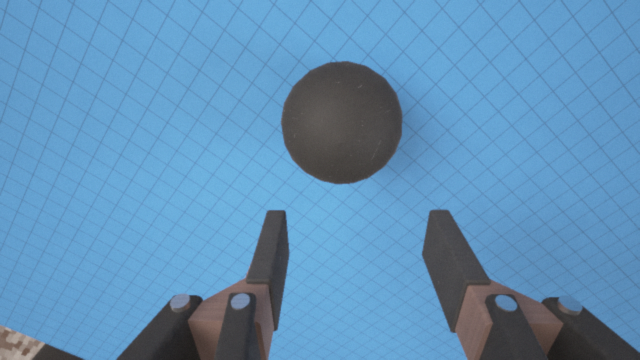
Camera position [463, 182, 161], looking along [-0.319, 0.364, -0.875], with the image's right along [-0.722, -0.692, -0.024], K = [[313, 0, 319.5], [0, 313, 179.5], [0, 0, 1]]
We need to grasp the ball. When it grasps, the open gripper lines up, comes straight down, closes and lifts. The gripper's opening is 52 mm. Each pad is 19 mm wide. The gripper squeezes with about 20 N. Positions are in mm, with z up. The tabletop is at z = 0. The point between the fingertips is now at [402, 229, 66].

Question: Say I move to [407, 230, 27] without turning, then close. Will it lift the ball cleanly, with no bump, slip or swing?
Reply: No.

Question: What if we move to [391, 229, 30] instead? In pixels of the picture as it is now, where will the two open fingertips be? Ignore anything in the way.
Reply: [313, 200] and [419, 199]

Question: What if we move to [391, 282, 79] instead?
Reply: [223, 338] and [347, 339]
